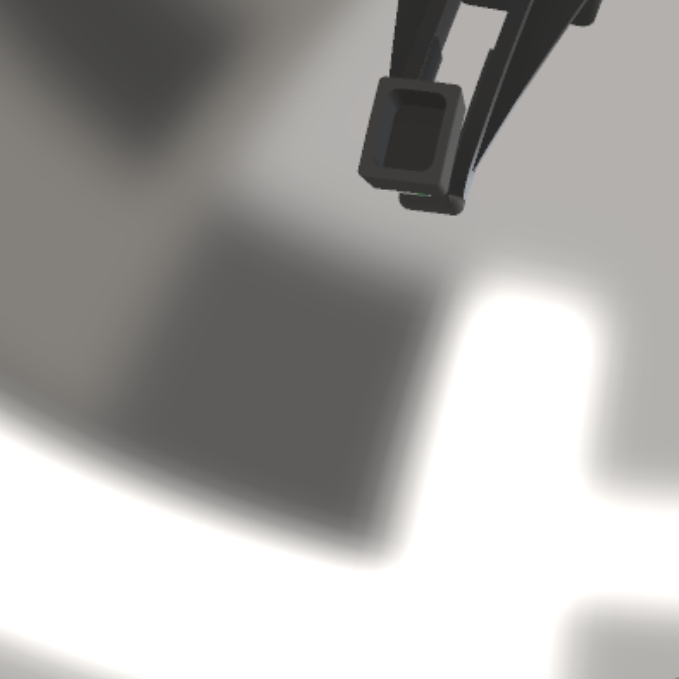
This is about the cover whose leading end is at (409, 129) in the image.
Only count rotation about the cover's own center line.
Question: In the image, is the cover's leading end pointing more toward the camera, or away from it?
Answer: Toward

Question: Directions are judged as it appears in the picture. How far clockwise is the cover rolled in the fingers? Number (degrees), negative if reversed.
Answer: -5

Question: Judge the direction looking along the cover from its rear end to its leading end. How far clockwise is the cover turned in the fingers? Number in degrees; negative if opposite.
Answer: 5

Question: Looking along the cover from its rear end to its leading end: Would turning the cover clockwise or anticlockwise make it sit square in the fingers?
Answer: Anticlockwise
